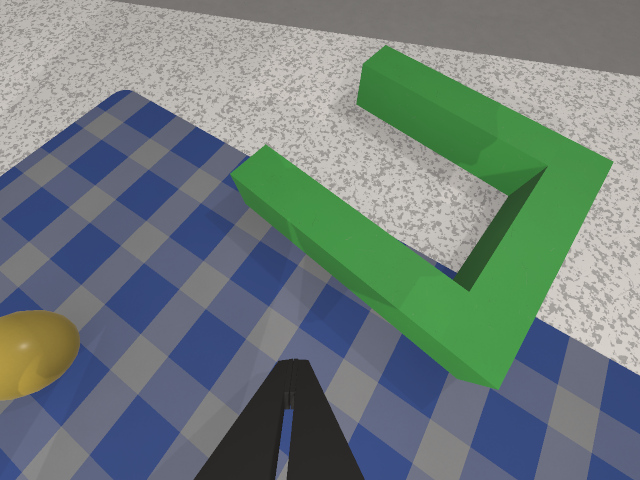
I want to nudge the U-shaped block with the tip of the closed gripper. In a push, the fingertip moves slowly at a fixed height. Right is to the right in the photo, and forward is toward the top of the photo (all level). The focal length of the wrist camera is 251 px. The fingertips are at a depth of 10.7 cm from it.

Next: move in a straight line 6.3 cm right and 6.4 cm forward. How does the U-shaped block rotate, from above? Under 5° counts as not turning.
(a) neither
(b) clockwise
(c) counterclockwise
a

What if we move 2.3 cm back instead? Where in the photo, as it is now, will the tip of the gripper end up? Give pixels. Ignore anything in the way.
[291, 432]

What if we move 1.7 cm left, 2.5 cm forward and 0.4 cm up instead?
[256, 302]

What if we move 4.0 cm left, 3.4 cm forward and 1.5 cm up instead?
[198, 278]
